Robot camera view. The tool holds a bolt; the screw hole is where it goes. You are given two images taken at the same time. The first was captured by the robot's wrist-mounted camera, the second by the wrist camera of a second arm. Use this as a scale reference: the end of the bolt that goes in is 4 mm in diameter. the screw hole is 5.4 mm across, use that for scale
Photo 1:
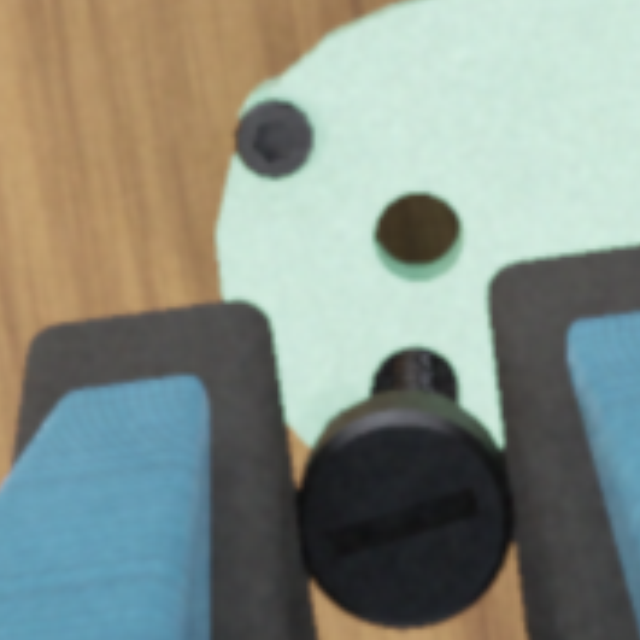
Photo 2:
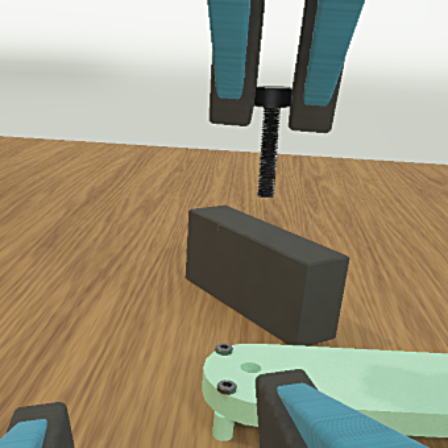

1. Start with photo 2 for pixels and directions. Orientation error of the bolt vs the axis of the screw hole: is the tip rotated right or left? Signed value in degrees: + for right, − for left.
2

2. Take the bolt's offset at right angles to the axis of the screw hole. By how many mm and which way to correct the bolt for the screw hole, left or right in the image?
0.9 mm right

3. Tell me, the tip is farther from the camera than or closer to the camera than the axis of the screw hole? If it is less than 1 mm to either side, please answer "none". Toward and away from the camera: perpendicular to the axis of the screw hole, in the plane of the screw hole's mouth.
none
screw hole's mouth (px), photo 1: (418, 236)
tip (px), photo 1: (415, 389)
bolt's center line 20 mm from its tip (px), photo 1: (405, 503)
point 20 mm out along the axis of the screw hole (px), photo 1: (425, 290)
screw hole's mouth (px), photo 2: (250, 367)
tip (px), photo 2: (265, 196)
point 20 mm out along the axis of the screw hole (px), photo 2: (258, 296)
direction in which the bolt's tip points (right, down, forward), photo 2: [-0.01, 0.91, 0.42]
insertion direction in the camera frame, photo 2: [-0.04, 0.90, 0.43]
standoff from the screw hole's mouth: 0.0444 m
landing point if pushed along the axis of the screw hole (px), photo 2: (247, 367)
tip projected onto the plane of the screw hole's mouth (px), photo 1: (403, 242)
